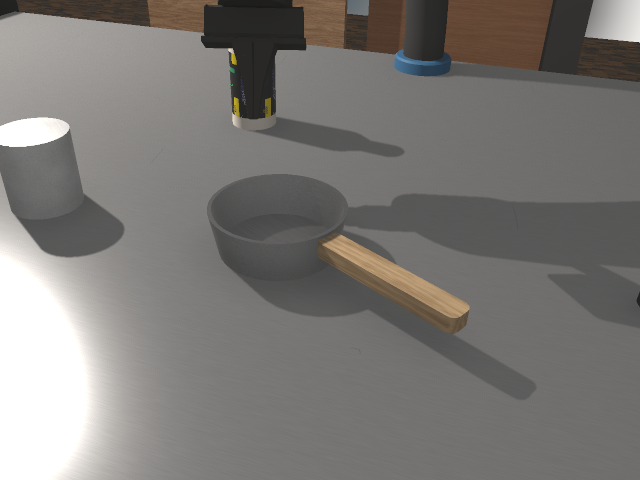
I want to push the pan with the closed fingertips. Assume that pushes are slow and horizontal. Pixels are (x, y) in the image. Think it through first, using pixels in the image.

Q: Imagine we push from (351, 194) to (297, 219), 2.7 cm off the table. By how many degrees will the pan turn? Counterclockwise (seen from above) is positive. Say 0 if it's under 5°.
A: Center of mass: (287, 236)
Looking along the push, its line passes 0.1 cm right of the center of mass.
That leaves almost no lever to turn it.
Answer: 0
